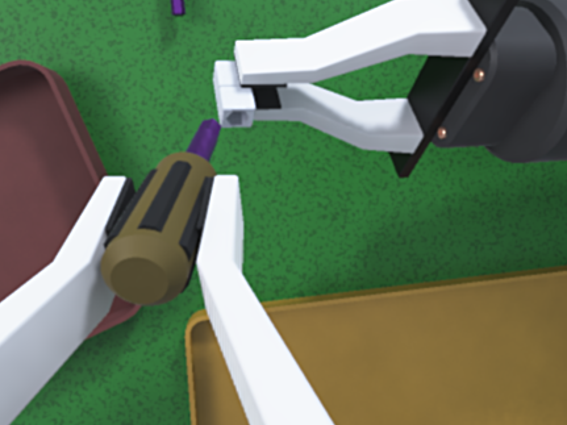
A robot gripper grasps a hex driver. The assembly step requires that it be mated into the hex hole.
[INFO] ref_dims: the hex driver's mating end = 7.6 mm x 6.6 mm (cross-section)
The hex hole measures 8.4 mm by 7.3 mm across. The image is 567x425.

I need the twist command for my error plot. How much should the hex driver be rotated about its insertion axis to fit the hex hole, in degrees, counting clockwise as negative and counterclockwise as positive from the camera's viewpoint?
-22°

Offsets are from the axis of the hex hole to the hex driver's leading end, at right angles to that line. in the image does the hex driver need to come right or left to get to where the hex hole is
right

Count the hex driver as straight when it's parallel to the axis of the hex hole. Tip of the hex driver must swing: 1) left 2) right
1

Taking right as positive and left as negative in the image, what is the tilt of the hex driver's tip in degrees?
12°

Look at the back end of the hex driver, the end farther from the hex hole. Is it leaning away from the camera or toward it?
Toward it
